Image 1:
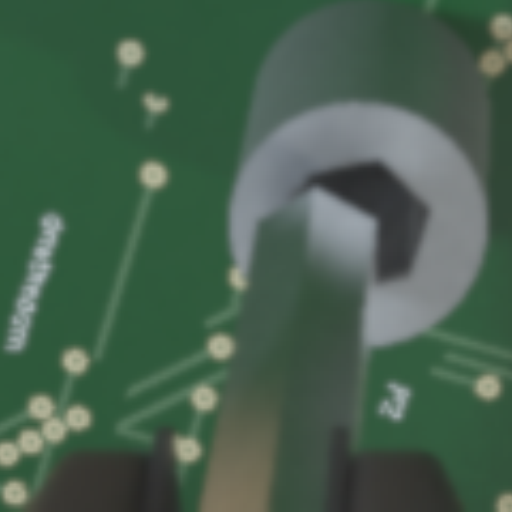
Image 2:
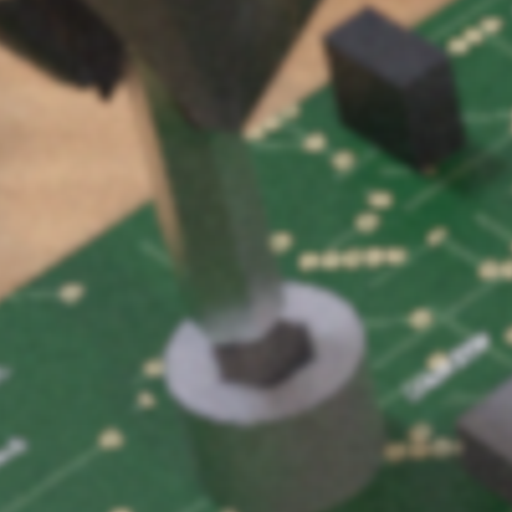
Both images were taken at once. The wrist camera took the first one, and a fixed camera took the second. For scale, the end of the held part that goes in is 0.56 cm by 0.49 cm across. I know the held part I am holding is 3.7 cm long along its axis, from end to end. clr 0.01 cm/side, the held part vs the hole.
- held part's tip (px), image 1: (316, 248)
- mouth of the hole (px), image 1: (358, 225)
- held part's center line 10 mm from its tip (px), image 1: (289, 432)
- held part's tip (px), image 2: (238, 315)
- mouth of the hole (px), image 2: (264, 352)
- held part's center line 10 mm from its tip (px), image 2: (203, 178)
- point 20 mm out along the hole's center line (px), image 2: (195, 76)
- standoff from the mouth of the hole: 1.9 mm
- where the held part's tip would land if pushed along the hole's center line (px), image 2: (244, 340)
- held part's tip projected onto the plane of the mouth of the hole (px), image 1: (321, 217)

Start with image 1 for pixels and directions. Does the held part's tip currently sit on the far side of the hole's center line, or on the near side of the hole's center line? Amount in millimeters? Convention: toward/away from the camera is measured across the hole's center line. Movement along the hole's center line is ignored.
0.2 mm to the near side

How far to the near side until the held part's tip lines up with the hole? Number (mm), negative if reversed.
-0.2

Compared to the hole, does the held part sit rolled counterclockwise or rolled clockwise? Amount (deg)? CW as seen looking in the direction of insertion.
17° counterclockwise

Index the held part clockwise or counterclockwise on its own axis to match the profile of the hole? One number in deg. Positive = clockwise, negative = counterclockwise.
+17

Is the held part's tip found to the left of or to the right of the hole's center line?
left

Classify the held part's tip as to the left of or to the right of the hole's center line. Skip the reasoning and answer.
left
